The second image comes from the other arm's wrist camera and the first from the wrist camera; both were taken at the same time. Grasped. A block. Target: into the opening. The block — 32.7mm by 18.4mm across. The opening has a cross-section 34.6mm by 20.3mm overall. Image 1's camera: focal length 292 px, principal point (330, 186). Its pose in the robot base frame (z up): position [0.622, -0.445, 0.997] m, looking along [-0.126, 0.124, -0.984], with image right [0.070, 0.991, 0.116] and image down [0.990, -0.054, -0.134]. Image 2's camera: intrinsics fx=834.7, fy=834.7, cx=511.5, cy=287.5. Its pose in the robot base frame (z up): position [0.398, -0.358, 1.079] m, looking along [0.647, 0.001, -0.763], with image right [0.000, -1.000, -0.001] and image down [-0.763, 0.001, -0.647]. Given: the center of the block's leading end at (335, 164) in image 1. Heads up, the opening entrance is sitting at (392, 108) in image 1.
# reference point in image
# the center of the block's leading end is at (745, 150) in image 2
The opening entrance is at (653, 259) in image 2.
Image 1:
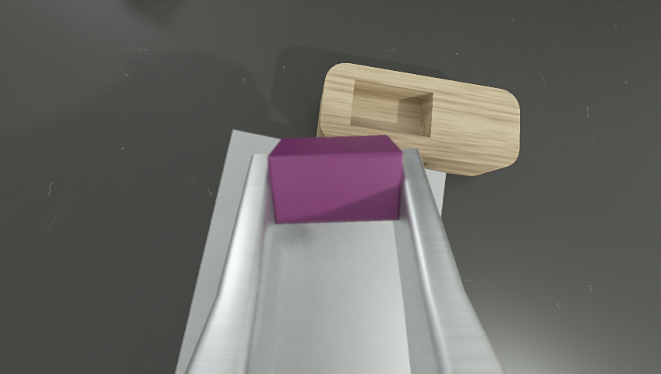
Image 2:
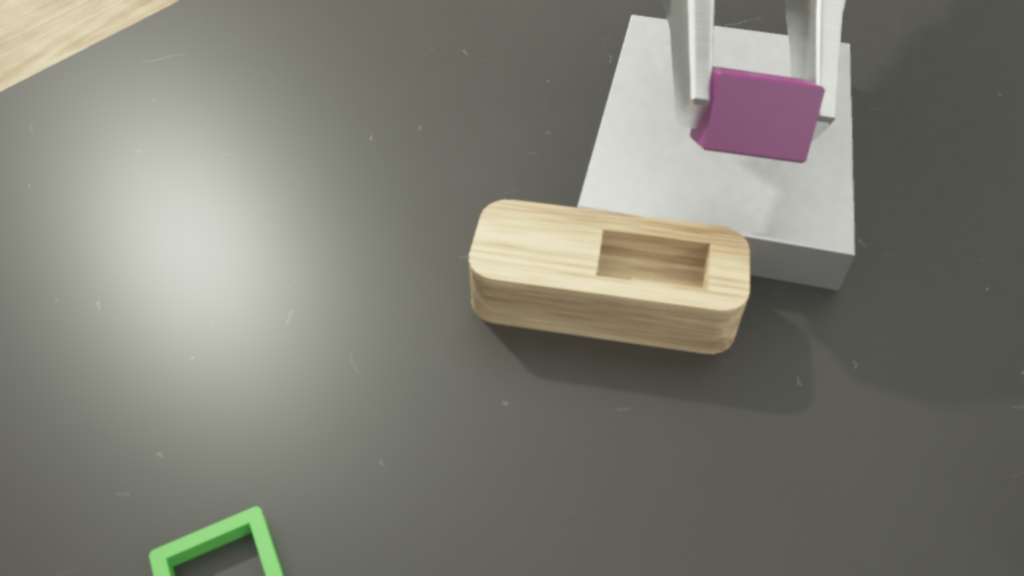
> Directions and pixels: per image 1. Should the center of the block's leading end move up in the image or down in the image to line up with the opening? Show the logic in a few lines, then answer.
Leading end at (335, 164), opening at (392, 108)
Gap along the axis ≈ 21.2 mm
Pushed straight in, it lands at (328, 175)
Its miss has a component of 69.1 px down in the image
Scale that way ≈ 2.38 px/mm
Offset = 69.1 / 2.38 = 29.0 mm
Final answer: up
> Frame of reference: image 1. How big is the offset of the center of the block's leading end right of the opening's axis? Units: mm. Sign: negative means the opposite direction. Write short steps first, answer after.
Leading end at (335, 164), opening at (392, 108)
Gap along the axis ≈ 21.2 mm
Pushed straight in, it lands at (328, 175)
Its miss has a component of 65.7 px left
Scale that way ≈ 2.41 px/mm
Offset = 65.7 / 2.41 = 27.3 mm
Final answer: -27.3
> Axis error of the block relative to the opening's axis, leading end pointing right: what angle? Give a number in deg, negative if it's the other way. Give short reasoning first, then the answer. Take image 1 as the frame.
Leading end at (335, 164)
20 mm back along its center line: (335, 186)
If it were straight, that would be at (345, 148)
The difference has a component of 8.2 px left
At about 3.83 px/mm, that's 8.2 / 3.83 = 2.1 mm
Its rear end leans asin(2.1 / 20) = 6° that way, so its leading end points right
Final answer: 6
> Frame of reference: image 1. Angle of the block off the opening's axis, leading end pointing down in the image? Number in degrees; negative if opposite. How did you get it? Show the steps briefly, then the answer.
Leading end at (335, 164)
20 mm back along its center line: (335, 186)
If it were straight, that would be at (345, 148)
The difference has a component of 36.3 px down in the image
At about 3.79 px/mm, that's 36.3 / 3.79 = 9.6 mm
Its rear end leans asin(9.6 / 20) = 29° that way, so its leading end points up in the image
Final answer: -29
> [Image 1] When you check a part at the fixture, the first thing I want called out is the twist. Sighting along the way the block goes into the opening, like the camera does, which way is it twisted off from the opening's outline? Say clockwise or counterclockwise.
counterclockwise
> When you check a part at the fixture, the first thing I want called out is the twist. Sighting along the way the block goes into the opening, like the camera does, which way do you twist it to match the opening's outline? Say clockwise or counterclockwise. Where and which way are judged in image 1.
clockwise
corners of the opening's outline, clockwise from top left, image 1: (354, 79), (433, 92), (430, 137), (349, 125)
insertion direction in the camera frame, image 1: [-0.12, 0.13, 0.98]
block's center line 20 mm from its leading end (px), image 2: (760, 87)
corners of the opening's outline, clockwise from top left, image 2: (602, 229), (710, 243), (708, 291), (595, 275)
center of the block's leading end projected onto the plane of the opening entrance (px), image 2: (732, 199)
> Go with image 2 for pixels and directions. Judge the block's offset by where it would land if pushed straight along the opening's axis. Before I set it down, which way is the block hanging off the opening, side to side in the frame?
Right
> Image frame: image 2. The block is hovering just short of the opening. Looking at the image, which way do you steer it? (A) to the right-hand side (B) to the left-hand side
B
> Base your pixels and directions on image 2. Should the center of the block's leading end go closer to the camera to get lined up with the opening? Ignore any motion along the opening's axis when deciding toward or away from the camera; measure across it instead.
yes
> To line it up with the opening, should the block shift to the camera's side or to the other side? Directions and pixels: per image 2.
the camera's side
